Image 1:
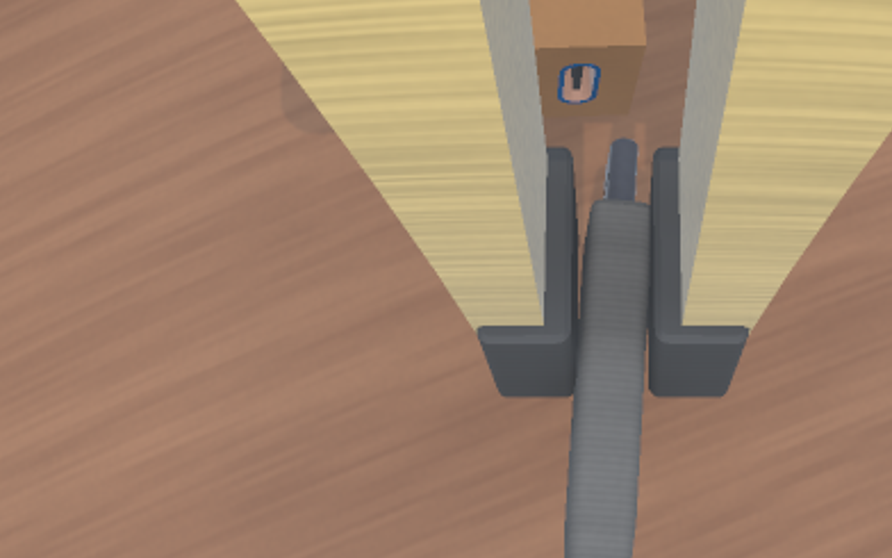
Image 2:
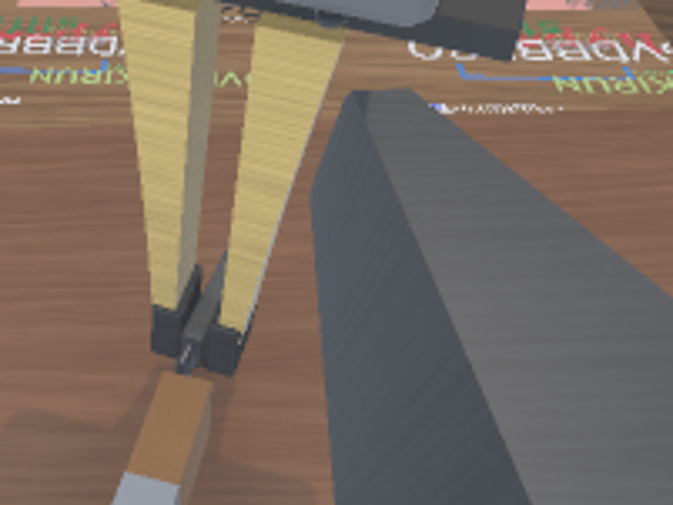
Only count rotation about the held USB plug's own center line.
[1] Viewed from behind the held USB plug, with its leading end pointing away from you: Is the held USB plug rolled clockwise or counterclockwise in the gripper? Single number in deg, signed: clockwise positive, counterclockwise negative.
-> 5
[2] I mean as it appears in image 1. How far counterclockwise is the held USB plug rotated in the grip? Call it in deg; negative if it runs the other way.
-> -5
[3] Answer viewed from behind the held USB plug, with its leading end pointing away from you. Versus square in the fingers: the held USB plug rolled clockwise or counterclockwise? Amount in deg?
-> 5° clockwise
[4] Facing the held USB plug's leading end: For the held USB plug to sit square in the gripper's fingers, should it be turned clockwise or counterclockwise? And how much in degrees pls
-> 5° clockwise
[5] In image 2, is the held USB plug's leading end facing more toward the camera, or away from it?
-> toward
